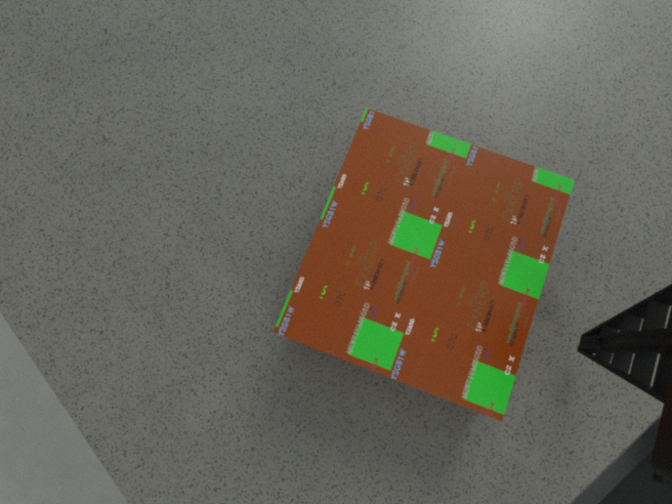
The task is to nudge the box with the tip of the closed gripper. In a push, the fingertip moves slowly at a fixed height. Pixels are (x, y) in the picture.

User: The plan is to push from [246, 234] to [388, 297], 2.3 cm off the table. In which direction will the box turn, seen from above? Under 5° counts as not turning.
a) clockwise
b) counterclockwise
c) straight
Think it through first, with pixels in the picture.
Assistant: In the picture, it goes mostly right.
The center of mass is at [423, 262].
The push's line passes below the center of mass.
Pushing right, below the center of mass, turns it counterclockwise.
Answer: b
